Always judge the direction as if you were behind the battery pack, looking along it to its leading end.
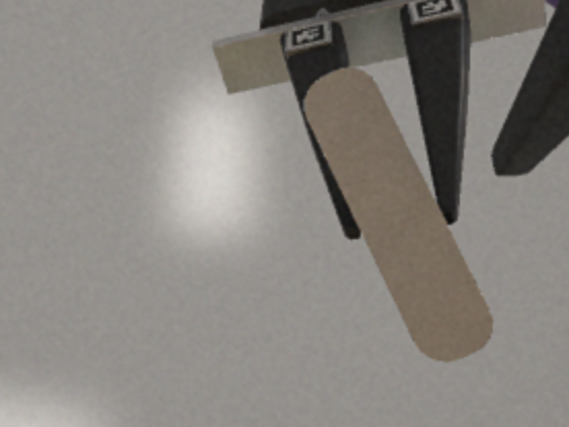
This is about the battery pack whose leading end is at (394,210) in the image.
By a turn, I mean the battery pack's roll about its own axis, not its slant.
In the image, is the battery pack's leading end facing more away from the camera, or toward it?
Toward
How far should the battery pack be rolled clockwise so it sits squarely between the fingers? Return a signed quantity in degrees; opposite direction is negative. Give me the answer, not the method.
-15.6
